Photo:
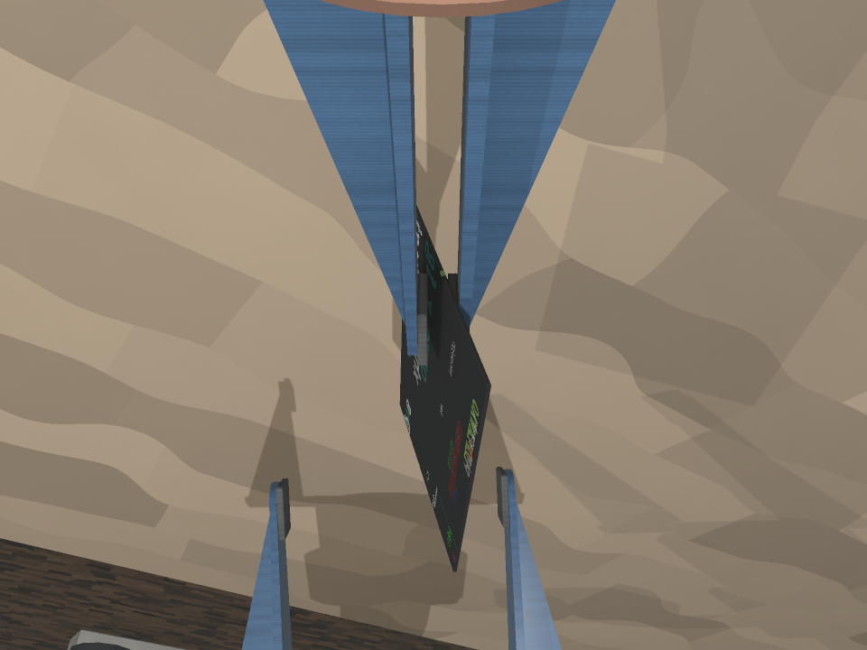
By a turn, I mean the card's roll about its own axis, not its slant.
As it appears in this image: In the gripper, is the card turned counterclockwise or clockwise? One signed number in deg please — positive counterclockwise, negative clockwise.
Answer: 17
